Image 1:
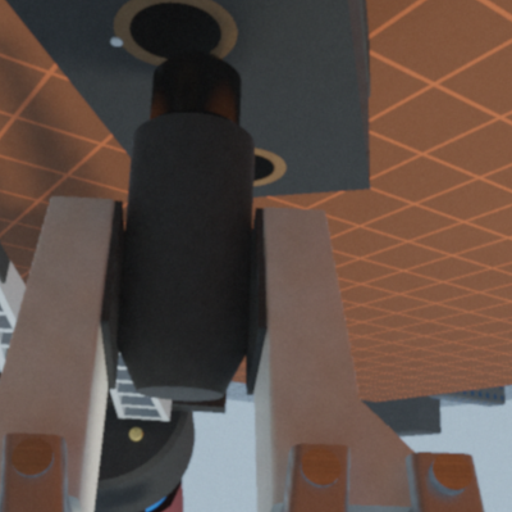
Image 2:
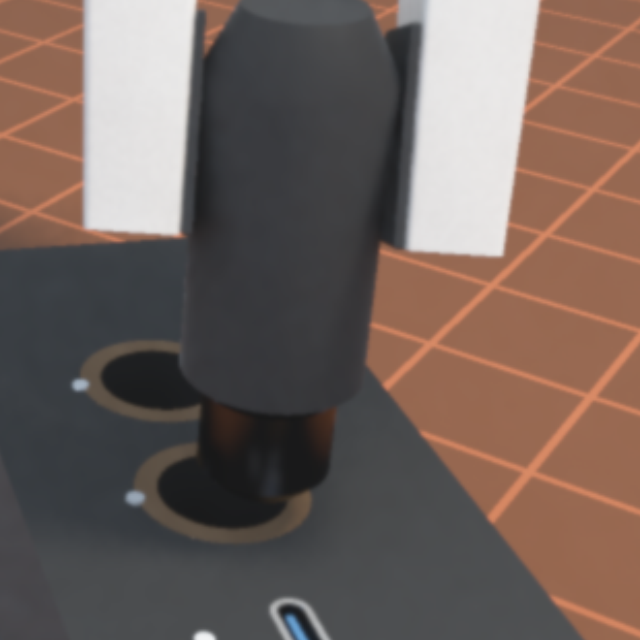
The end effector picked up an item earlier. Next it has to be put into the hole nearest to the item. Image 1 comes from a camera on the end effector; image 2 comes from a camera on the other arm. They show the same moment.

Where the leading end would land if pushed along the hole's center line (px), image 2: (257, 509)
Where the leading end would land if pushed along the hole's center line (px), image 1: (198, 46)
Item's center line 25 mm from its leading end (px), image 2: (280, 276)
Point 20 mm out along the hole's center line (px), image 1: (170, 143)
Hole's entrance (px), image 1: (175, 32)
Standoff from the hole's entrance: 4.5 mm
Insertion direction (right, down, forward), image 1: [0.03, -0.97, 0.23]
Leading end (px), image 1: (197, 69)
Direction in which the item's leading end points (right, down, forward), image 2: [-0.03, 0.91, 0.42]

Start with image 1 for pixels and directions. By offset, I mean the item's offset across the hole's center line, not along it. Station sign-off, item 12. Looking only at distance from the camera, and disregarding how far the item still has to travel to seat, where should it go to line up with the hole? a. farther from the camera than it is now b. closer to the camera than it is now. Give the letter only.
b

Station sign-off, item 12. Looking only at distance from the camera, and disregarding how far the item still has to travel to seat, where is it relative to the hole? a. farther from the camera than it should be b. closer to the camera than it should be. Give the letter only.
a
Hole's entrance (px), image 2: (222, 490)
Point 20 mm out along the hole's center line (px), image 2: (237, 338)
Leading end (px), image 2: (261, 476)
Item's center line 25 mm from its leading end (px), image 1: (190, 208)

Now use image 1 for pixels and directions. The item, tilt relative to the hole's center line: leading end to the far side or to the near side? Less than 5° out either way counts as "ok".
ok

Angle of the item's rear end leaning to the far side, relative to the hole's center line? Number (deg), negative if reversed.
-0.8

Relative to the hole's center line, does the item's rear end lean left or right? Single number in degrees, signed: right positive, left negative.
-0.7
